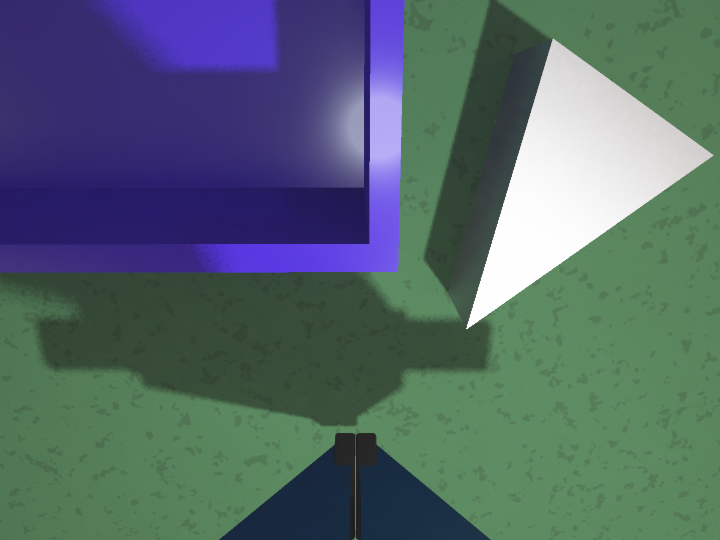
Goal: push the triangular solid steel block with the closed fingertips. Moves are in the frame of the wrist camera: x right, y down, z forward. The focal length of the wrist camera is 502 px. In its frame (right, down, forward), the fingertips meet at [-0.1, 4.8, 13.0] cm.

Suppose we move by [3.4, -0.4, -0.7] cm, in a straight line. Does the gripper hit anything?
No.

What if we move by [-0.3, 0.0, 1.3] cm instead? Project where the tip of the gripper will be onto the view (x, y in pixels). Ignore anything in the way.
[345, 437]

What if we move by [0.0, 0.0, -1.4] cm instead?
[355, 475]
